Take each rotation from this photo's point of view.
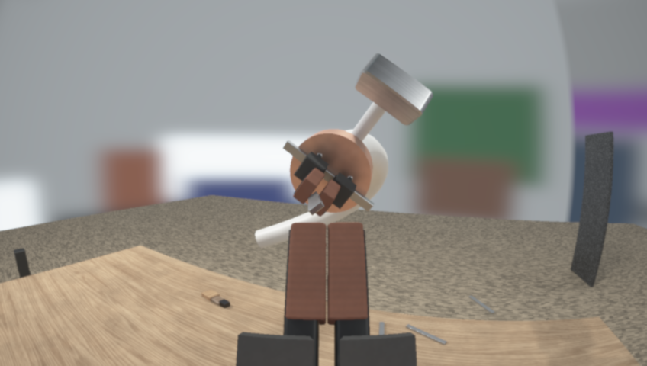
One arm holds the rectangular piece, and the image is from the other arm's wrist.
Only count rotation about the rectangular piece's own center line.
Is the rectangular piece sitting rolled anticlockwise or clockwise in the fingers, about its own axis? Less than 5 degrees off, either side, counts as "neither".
clockwise
